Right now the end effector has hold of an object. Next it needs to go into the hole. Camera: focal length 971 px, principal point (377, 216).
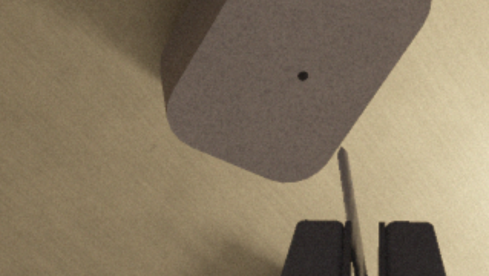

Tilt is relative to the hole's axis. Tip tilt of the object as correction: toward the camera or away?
As correction, the tip should be tilted 7° toward the camera.
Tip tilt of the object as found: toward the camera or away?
As found, the tip is tilted 7° away from the camera.
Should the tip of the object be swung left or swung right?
It should be swung left.
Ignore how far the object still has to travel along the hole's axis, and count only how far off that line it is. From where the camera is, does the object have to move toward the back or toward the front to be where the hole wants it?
back
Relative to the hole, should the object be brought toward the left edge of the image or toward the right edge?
It should be brought toward the left edge.
